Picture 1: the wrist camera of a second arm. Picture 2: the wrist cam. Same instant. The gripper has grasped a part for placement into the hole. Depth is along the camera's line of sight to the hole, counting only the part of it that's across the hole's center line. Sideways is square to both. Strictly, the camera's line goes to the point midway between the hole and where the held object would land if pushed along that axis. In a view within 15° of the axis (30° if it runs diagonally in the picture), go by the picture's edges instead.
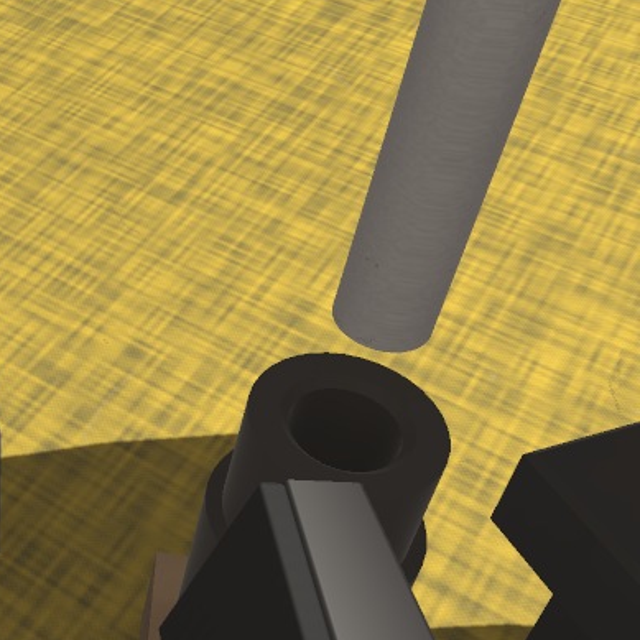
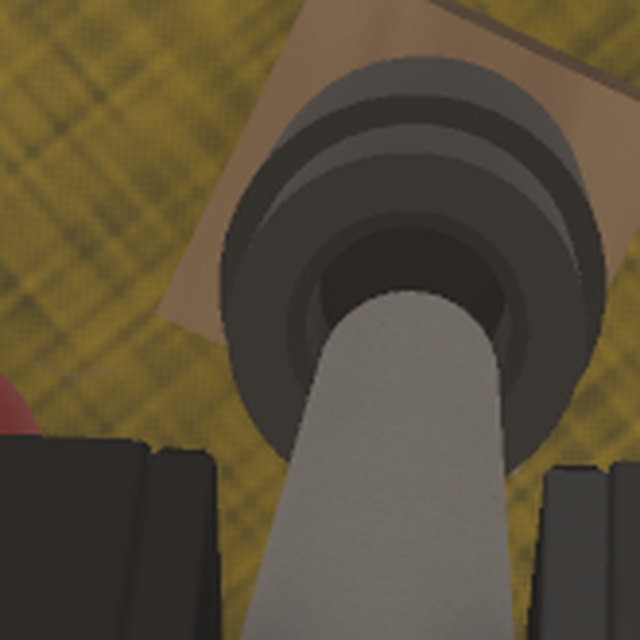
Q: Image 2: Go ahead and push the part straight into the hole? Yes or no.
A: Yes. It's lined up and straight, so push it straight in.
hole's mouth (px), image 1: (347, 422)
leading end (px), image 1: (381, 318)
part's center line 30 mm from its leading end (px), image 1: (466, 75)
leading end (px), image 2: (408, 380)
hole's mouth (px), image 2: (407, 330)
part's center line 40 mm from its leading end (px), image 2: (388, 560)
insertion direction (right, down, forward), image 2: [-0.10, -0.06, 0.99]
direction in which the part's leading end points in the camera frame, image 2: [-0.11, -0.06, 0.99]
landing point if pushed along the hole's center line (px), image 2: (414, 331)
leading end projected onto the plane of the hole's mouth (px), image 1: (346, 419)
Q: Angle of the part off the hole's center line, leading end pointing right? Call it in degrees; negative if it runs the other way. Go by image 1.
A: 0
